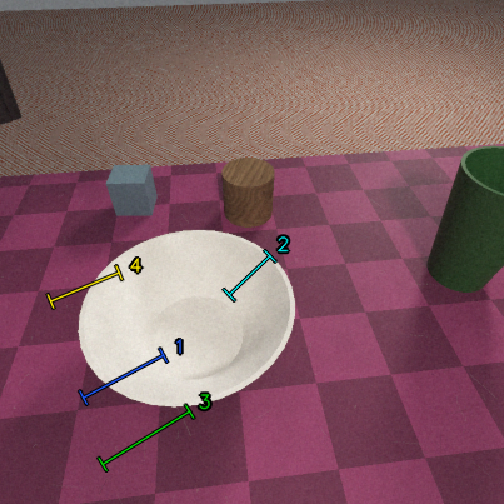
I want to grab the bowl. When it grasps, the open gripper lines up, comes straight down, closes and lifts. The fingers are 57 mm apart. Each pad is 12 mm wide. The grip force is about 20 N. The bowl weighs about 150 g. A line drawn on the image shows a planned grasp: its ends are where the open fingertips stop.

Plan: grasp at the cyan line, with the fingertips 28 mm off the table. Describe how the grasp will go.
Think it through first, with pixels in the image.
Open fingertips: [229, 294] and [270, 256]
Way in: clear.
The fingers overlap it by 22 mm from their tips.
Width at the pads: 21 mm
Once gripped, the pads press on it about 20° from head-on.
Weight: about 150 g
Center of mass: [193, 322], 68 mm horizontally from the middle of where it's gripped
That's more twist than the pads can resist.
Answer: It swings in the fingers, since they grip too far from its center of mass.
